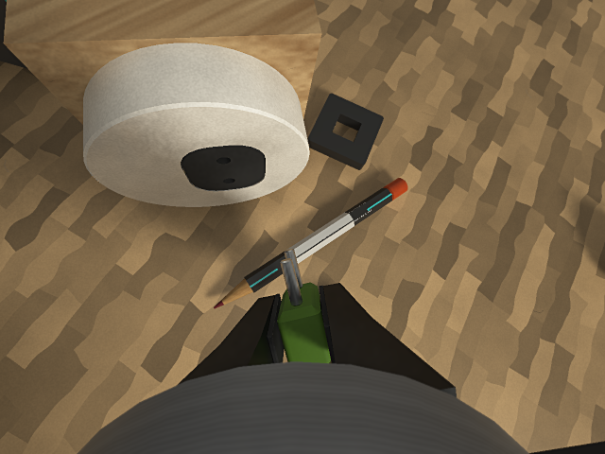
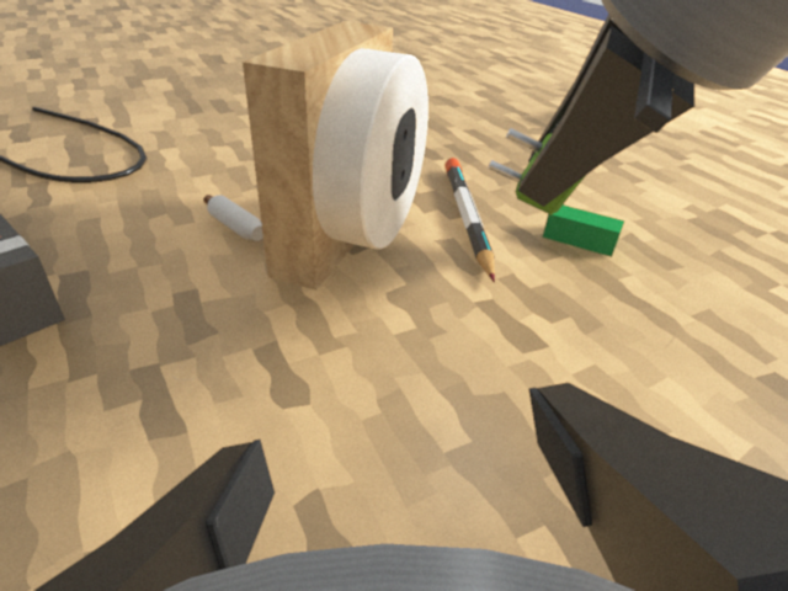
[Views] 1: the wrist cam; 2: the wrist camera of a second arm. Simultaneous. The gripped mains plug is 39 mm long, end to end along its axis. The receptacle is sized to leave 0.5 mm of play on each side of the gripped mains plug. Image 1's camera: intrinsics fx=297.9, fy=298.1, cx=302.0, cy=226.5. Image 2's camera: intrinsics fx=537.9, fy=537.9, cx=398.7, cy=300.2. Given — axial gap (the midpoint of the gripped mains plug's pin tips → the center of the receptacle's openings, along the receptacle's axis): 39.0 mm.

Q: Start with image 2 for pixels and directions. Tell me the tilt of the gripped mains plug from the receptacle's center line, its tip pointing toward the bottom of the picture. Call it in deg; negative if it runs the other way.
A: -15
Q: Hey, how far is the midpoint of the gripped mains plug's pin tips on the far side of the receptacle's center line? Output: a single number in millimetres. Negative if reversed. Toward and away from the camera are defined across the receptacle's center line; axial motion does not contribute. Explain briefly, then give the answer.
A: Image 2: tip at (498,148), receptacle at (404,155)
Image 1: tip at (287,254), receptacle at (226,171)
Let g be the gap along the axis, d the offset away from image 2's camera, and s the offset downward in image 2
s ≈ -10.6 mm
In image 2 it looks 41.9 mm out along the axis: 0.96 g + 0.29 d + 0.01 s = 41.9
In image 1 it looks 18.6 mm across the axis (right is positive): 0.95 d - 0.32 s = 18.6
Solving: g = 38.9 mm, d = 16.0 mm
Answer: +16.0
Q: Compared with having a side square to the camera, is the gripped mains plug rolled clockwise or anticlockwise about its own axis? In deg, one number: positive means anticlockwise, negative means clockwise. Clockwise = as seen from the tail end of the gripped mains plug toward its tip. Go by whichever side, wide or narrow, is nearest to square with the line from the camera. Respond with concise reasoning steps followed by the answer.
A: Across its tip, its midline runs from (487,167) to (509,128)
Square to the camera, that would run from (486,172) to (510,124)
So it's rolled about 34° anticlockwise
Answer: +34
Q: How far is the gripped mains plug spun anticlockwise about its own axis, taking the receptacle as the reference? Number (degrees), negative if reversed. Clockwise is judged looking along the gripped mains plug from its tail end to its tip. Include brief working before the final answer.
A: Across its tip, its midline runs from (487,167) to (509,128)
Matched to the receptacle, that would run from (486,169) to (510,126)
So it's rolled about 12° anticlockwise
Answer: +12
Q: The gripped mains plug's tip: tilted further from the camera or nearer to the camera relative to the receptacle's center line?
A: Nearer
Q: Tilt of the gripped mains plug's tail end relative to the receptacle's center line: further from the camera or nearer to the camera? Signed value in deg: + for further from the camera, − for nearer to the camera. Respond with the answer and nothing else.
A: +14
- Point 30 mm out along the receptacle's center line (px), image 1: (235,241)
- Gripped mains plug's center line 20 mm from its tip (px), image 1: (300,303)
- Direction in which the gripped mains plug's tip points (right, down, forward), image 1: [-0.24, -0.97, -0.10]
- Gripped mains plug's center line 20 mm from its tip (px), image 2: (537,167)
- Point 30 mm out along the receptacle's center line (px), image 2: (468,167)
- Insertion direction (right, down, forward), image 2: [-0.94, -0.25, 0.24]
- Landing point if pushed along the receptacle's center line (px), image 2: (417,134)
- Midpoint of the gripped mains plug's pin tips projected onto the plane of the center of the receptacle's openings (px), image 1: (271,162)
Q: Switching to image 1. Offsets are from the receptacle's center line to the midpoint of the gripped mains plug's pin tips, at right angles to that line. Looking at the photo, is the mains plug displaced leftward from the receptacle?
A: No
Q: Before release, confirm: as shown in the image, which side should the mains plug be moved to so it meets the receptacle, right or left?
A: Left
